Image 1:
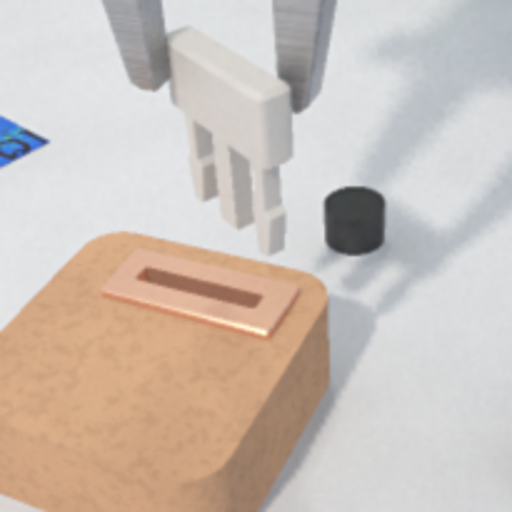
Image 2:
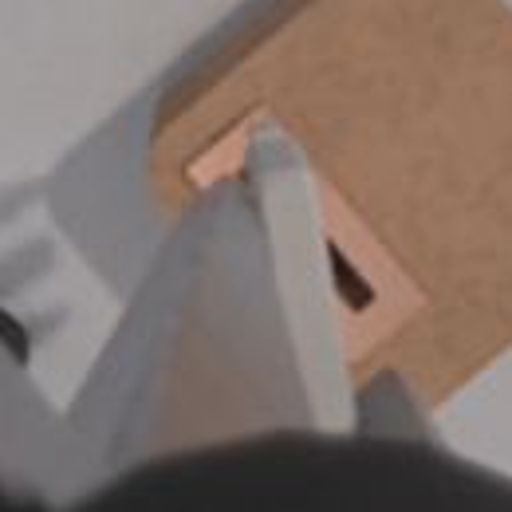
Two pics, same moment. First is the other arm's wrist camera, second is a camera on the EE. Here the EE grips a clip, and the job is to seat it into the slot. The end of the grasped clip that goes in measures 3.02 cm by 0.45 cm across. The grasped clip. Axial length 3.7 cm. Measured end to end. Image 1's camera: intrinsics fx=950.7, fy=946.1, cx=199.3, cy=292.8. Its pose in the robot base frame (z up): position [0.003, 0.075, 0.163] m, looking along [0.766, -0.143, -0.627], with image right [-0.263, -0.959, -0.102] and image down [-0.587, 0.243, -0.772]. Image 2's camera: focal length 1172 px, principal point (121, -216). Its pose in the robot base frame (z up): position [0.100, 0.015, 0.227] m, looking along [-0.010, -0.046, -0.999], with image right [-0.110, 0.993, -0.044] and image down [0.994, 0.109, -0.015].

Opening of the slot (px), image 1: (198, 287)
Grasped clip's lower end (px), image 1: (238, 221)
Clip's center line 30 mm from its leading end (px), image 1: (225, 90)
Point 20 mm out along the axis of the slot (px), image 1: (188, 215)
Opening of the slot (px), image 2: (306, 235)
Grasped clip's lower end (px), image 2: (276, 212)
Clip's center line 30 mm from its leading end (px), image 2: (300, 295)
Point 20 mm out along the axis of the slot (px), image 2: (321, 284)
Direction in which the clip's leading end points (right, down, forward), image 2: [0.04, 0.03, 1.00]
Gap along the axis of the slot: 22.9 mm
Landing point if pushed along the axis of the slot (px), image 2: (264, 165)
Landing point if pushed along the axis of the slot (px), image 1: (246, 306)
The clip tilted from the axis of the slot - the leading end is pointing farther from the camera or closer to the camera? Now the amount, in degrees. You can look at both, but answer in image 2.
0 deg
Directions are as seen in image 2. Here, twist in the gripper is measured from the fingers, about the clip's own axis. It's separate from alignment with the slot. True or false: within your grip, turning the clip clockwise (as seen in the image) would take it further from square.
True
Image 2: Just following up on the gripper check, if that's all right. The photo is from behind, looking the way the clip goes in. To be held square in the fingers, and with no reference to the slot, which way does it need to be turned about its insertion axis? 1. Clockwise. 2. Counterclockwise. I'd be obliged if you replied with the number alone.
2
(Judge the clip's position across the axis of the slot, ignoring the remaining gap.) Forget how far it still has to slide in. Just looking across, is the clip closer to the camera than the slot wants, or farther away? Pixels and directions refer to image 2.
closer
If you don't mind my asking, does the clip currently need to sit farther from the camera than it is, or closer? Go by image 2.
farther
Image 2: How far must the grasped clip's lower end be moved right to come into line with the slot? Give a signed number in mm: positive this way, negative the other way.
3.5
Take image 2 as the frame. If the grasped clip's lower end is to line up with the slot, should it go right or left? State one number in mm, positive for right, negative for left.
3.5
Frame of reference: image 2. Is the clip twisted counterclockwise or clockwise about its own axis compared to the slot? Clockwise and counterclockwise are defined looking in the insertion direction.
Clockwise
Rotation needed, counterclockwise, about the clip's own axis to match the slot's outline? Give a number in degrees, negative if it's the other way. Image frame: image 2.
31
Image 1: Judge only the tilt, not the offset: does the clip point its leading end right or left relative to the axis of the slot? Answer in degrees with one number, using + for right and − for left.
0
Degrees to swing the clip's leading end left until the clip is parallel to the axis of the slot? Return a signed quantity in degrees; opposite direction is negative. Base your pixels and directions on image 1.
0
